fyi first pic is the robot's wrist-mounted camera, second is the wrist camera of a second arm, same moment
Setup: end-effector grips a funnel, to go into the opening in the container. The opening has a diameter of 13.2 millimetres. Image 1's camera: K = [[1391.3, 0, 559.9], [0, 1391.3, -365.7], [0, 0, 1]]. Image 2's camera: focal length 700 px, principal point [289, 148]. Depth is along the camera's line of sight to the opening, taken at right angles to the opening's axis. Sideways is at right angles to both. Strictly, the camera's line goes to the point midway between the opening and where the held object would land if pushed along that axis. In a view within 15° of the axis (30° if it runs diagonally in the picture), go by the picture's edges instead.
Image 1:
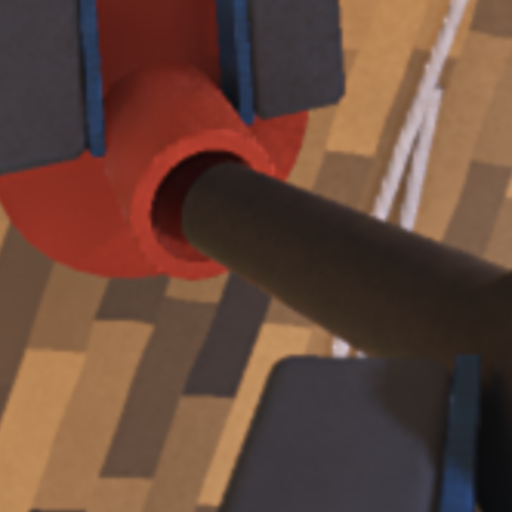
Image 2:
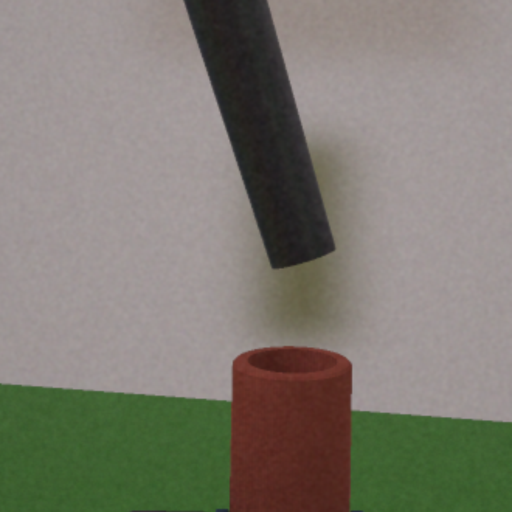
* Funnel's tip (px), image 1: [221, 207]
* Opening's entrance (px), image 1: [207, 205]
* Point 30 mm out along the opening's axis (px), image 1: [267, 310]
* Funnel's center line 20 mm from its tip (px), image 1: [325, 259]
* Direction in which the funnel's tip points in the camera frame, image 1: [-0.69, 0.05, 0.73]
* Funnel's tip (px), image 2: [303, 258]
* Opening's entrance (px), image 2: [292, 360]
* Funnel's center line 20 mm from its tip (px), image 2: [262, 121]
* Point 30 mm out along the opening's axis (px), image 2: [296, 156]
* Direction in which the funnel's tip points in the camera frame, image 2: [0.29, 0.96, -0.03]
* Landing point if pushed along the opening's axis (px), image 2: [301, 371]
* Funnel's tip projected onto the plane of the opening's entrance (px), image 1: [193, 161]

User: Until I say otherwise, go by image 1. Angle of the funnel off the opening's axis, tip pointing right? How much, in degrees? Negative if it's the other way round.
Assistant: -16

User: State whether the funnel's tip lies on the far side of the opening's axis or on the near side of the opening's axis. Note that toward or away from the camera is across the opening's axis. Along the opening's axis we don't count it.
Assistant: Near side

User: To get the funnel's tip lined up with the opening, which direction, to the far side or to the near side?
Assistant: Far side
